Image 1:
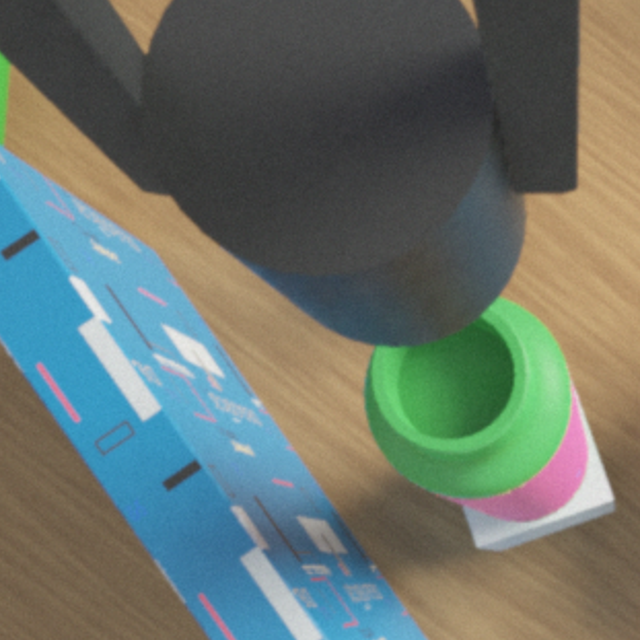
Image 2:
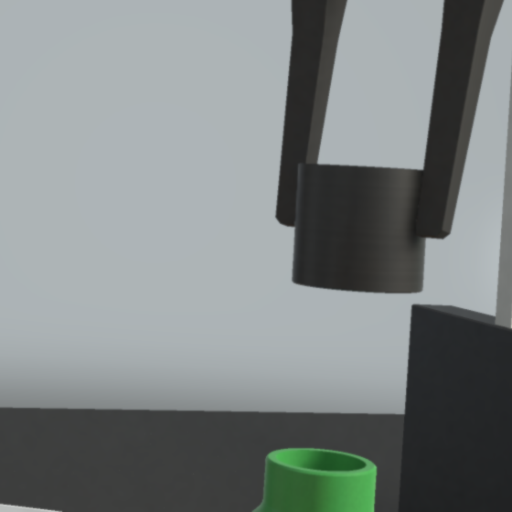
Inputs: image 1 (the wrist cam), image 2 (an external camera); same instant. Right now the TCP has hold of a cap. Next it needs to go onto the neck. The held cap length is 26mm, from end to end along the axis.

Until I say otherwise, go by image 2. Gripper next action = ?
Shift the cap 5.3 mm left and 8.0 mm to the near side. Then slide it straight on.
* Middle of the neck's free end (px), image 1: (449, 374)
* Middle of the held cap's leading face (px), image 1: (395, 216)
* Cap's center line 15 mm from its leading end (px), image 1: (356, 158)
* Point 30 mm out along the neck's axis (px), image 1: (402, 321)
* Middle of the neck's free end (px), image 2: (320, 460)
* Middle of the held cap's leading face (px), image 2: (356, 286)
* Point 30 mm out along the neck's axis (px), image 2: (329, 320)
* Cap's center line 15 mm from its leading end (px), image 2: (360, 218)
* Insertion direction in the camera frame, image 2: [-0.06, 1.00, 0.00]
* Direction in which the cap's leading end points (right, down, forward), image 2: [-0.06, 1.00, 0.01]
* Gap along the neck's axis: 37.1 mm
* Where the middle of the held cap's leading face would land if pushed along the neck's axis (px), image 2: (345, 454)
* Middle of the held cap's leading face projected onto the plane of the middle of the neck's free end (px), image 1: (454, 308)
